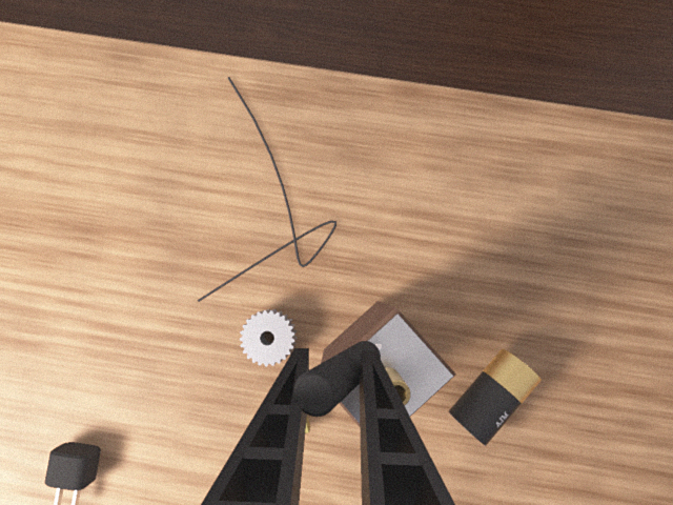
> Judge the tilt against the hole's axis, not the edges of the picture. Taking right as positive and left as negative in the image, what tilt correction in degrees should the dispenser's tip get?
-16°
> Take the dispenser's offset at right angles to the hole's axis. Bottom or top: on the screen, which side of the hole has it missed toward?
top
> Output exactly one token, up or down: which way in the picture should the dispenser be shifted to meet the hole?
down
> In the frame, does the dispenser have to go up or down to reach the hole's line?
It has to go down in the frame.
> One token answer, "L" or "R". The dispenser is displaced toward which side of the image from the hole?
L
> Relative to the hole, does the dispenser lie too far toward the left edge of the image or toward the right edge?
It lies too far toward the left edge.
